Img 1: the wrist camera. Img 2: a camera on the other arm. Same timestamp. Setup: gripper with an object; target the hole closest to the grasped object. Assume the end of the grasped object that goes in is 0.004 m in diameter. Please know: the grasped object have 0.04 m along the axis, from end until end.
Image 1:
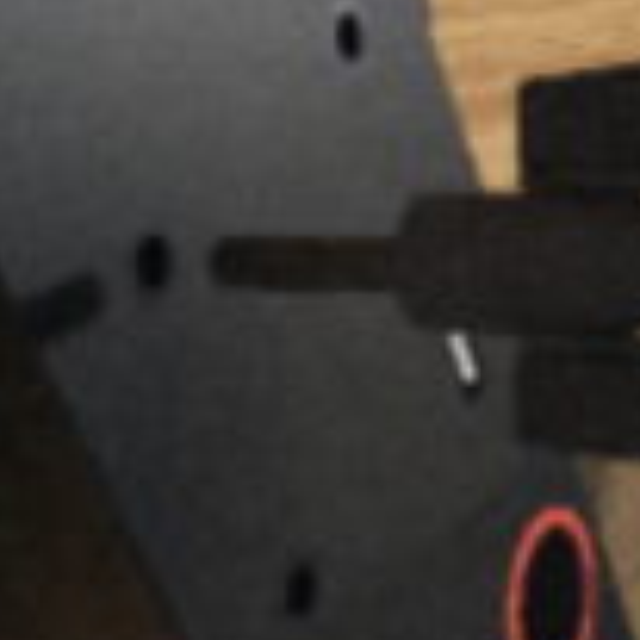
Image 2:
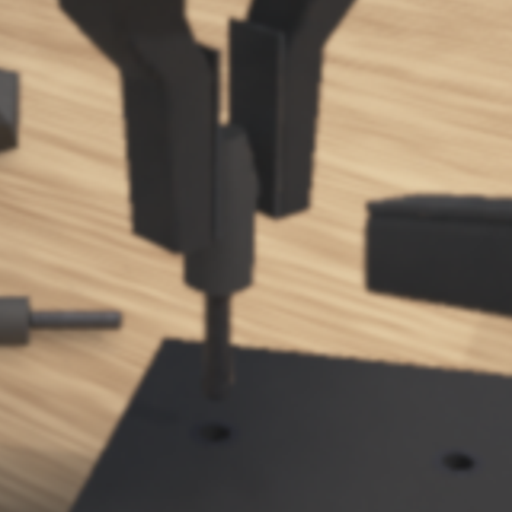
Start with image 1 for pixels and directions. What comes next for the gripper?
It's lined up and straight, so guide it straight in.
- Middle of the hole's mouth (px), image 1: x=152, y=263
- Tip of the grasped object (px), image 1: x=219, y=263
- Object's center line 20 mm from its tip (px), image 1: x=453, y=263
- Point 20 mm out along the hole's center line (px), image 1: x=376, y=262
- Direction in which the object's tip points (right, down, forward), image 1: [-0.85, -0.02, 0.52]
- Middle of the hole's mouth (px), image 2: x=214, y=433
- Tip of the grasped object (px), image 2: x=216, y=395
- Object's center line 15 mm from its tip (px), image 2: x=218, y=299
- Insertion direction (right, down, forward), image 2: [-0.02, 0.94, 0.33]
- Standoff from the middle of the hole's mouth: 6.1 mm
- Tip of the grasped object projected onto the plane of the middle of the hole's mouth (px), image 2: x=216, y=434
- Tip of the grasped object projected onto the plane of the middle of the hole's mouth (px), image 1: x=154, y=263
